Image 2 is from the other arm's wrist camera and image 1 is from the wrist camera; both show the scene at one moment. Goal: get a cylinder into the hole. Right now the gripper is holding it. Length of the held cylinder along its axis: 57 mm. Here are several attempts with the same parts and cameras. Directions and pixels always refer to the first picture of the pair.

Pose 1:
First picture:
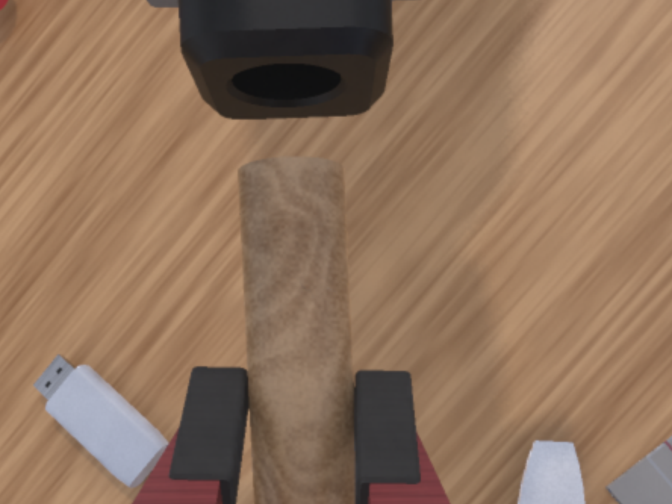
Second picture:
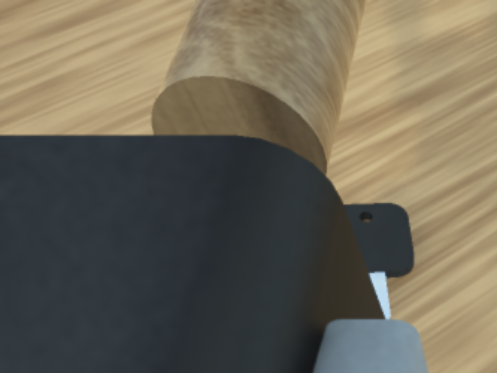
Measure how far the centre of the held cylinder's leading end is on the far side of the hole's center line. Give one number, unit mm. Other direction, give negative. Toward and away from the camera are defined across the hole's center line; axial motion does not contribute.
0.0
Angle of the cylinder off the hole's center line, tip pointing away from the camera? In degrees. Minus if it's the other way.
-0.1
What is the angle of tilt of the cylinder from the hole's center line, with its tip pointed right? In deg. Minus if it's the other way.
0.0
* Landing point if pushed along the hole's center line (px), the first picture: [287, 87]
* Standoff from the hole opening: 12.0 mm

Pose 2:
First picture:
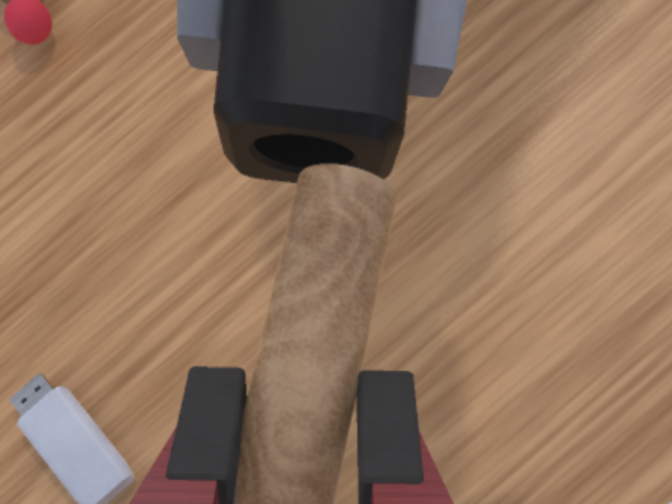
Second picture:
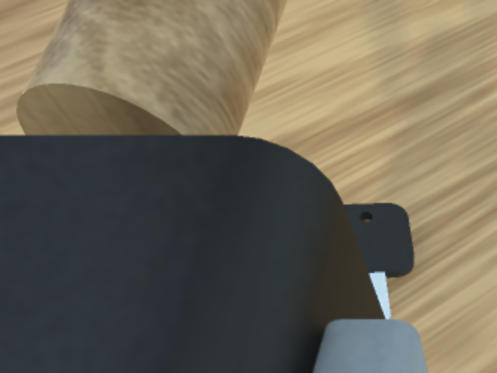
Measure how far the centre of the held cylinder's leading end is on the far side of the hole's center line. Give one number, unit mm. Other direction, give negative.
-4.4
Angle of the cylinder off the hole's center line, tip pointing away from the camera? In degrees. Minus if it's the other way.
+6.9
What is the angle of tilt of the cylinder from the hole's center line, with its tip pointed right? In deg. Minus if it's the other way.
+6.7
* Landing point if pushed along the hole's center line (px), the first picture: [351, 151]
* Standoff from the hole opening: 5.9 mm

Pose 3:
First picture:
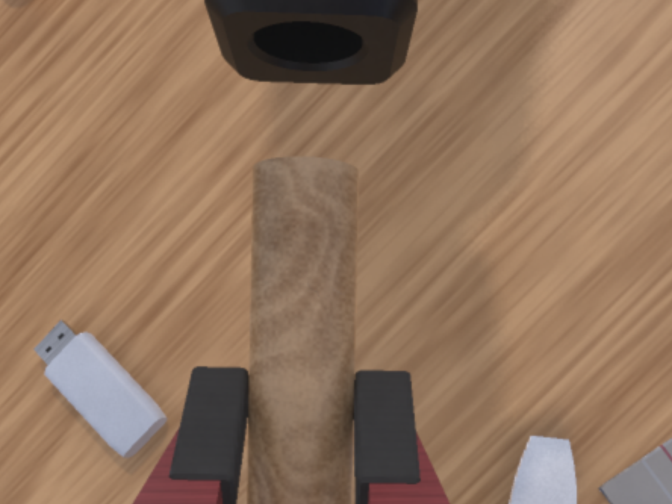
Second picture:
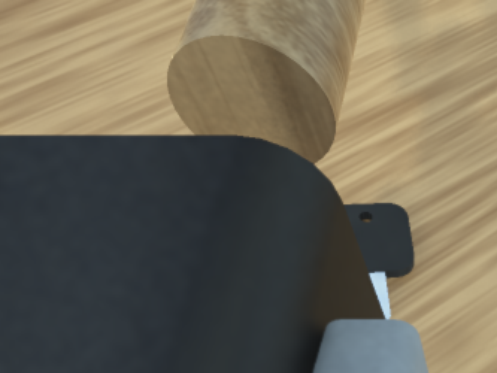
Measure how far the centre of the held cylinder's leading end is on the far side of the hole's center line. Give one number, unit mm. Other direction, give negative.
0.0
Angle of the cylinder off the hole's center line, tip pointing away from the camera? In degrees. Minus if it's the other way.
0.0
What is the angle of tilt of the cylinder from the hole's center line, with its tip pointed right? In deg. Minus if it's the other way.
0.0
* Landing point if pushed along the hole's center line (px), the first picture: [308, 48]
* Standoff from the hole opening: 17.5 mm

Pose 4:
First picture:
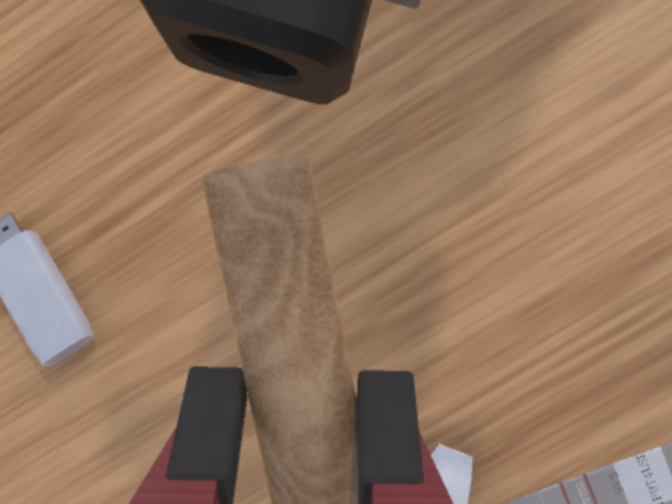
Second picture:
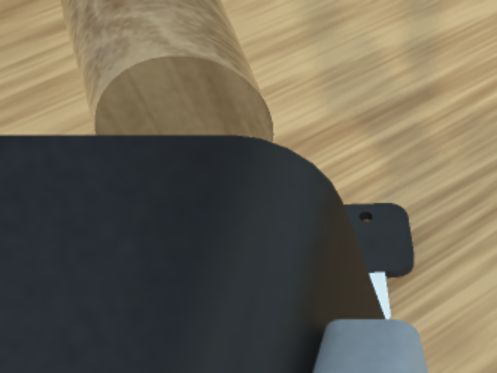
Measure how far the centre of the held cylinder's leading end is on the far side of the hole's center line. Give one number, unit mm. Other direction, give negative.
-1.0
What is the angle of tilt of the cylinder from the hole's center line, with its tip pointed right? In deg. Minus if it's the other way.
-25.8
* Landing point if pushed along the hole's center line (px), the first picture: [279, 71]
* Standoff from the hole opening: 13.8 mm
